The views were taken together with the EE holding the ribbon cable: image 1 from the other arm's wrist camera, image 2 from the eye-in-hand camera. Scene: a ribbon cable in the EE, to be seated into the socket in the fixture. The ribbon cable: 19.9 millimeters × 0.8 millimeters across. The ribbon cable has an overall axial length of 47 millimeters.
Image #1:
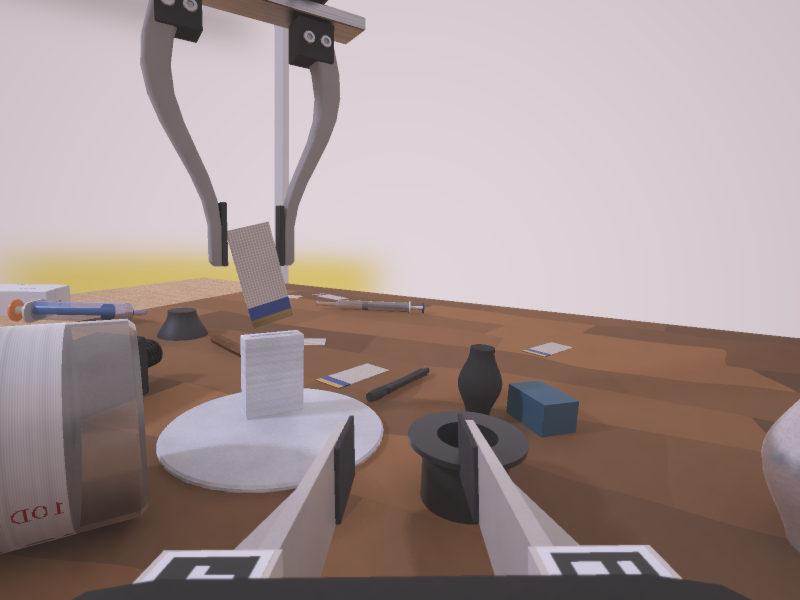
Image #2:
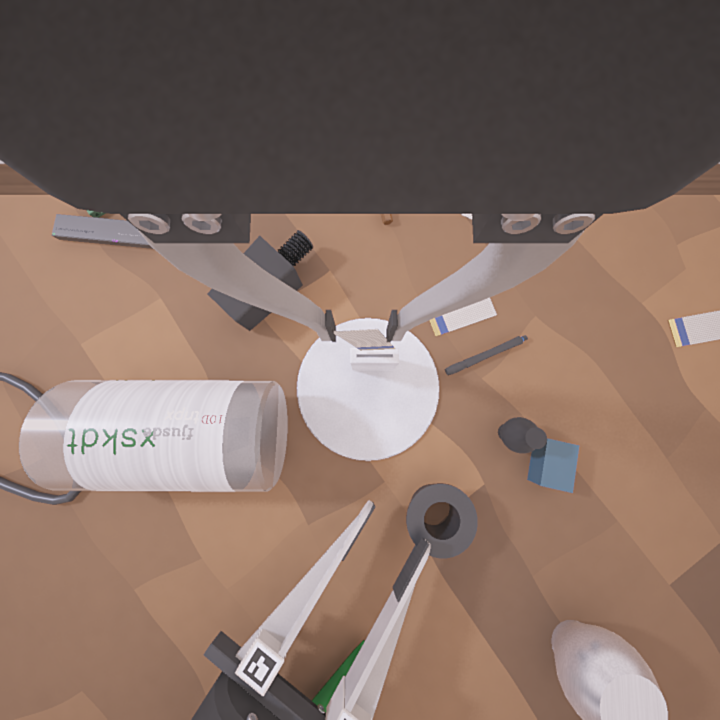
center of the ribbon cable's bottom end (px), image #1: (273, 321)
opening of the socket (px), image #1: (272, 334)
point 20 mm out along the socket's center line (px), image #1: (272, 292)
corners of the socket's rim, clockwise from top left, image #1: (249, 335), (293, 331), (294, 332), (250, 336)
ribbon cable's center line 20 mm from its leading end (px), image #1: (262, 282)
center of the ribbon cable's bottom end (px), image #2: (377, 349)
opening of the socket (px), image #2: (374, 355)
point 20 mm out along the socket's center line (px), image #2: (376, 349)
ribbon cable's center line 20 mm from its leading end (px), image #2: (369, 342)
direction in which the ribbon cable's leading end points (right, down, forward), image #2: [0.25, 0.11, 0.96]
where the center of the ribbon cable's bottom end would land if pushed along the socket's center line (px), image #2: (377, 350)
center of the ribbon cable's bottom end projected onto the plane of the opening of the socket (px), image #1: (273, 332)
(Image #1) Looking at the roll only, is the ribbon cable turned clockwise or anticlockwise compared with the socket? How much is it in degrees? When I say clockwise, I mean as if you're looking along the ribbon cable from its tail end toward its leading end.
0 degrees
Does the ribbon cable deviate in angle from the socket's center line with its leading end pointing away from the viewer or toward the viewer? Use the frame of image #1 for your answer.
away
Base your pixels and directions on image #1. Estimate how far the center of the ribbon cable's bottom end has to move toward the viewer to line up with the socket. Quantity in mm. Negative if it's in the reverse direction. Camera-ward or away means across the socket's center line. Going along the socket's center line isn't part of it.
3
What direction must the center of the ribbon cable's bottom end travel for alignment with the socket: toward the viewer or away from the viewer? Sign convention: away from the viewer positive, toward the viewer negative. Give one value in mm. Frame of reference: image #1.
-3
